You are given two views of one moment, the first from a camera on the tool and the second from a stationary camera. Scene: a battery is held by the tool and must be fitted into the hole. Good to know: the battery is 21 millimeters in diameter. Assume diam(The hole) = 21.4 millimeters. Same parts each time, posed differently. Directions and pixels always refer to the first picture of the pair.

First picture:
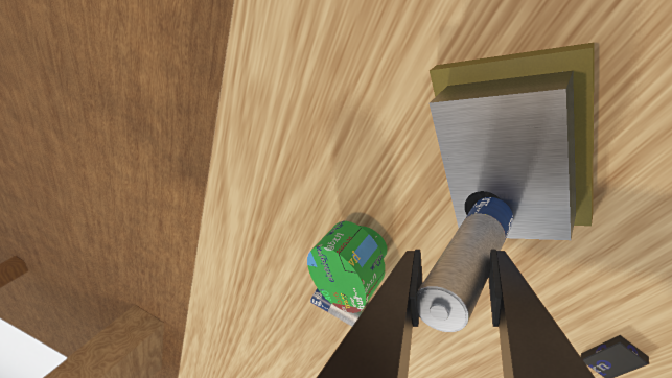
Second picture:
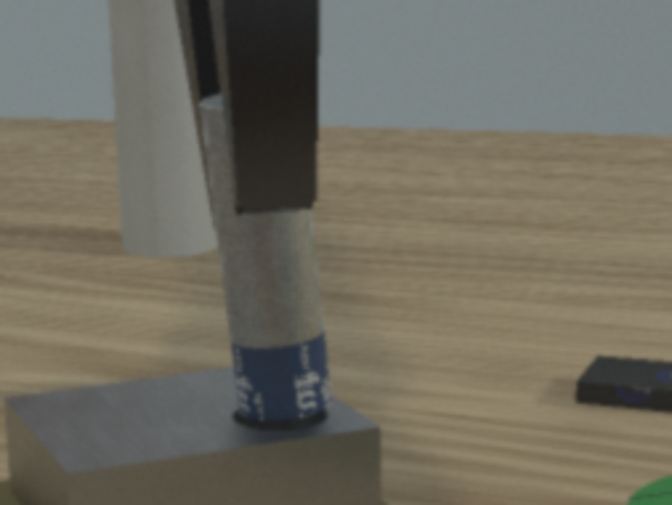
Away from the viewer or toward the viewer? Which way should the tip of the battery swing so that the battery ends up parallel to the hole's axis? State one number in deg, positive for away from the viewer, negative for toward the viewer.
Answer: -5

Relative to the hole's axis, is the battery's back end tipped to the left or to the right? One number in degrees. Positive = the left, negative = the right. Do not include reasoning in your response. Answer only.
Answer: 2

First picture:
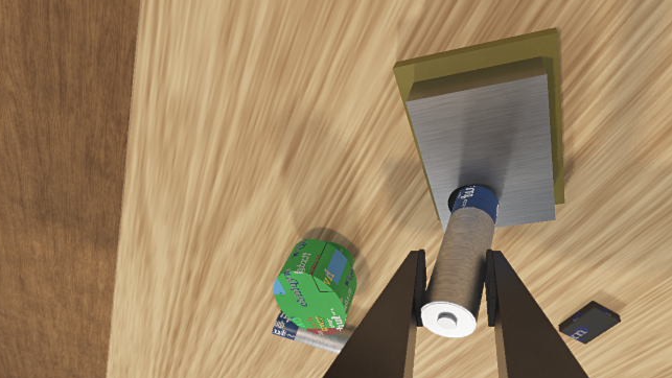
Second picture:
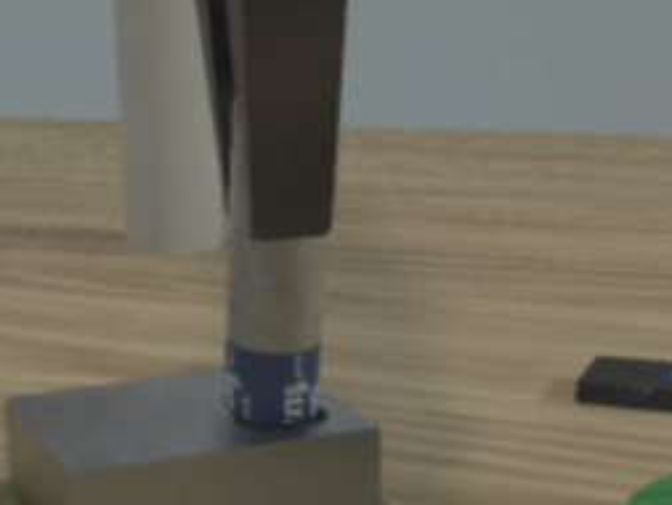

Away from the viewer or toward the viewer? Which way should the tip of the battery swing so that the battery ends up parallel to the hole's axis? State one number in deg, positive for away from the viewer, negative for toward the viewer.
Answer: 3

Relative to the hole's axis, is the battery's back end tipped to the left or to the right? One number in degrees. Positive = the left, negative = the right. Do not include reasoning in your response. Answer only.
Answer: 8
